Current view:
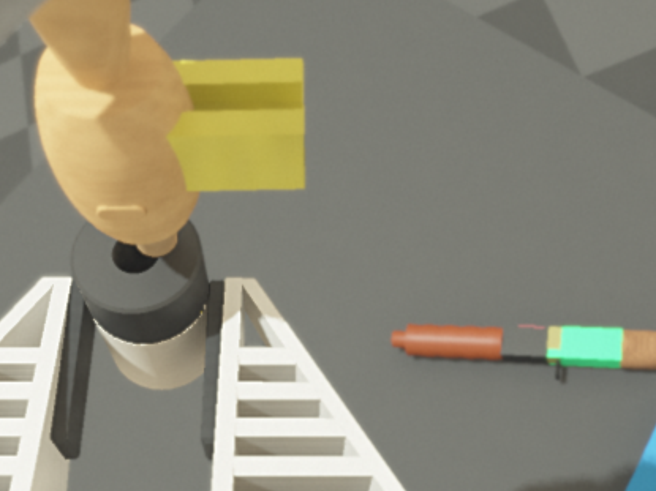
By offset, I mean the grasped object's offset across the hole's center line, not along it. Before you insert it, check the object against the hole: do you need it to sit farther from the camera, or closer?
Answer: Closer
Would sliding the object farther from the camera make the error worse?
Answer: Yes
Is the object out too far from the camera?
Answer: Yes
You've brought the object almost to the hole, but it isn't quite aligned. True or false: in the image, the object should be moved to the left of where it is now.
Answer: True
